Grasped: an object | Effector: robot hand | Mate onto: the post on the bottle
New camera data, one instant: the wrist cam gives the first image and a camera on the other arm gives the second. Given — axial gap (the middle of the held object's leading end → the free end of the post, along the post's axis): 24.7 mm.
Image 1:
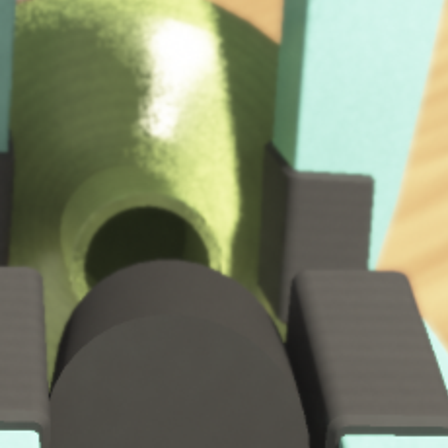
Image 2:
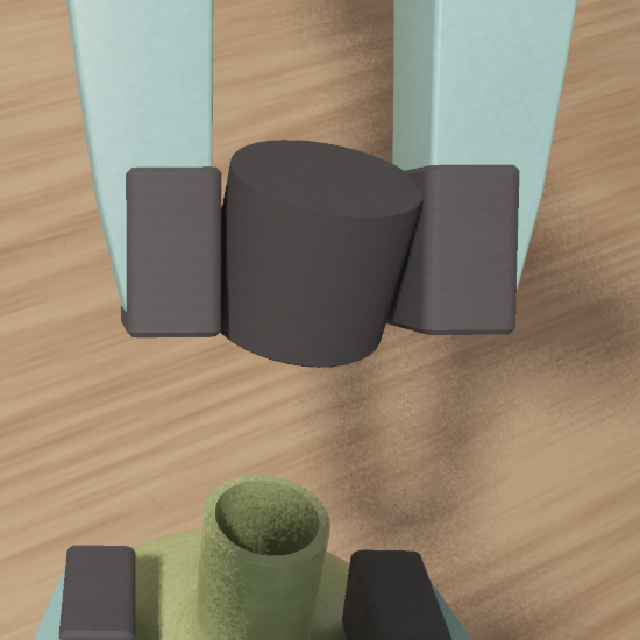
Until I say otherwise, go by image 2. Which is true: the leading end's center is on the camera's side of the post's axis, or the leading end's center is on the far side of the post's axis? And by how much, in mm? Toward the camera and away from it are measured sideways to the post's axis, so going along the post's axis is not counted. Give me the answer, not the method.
far side, 3.5 mm
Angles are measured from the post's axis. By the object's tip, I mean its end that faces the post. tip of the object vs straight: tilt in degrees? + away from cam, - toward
-5°
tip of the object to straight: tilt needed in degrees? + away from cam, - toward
+5°
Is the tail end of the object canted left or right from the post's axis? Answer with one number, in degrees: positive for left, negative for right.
-5
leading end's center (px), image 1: (171, 374)
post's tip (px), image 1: (147, 269)
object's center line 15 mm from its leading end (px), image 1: (174, 441)
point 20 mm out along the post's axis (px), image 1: (171, 316)
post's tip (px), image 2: (266, 516)
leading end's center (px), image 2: (291, 319)
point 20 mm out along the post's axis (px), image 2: (286, 376)
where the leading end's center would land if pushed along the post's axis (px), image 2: (266, 494)
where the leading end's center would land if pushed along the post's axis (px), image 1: (141, 307)
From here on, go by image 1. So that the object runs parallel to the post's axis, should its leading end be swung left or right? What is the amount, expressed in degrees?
left, 6°
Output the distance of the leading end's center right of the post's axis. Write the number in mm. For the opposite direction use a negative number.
-0.6
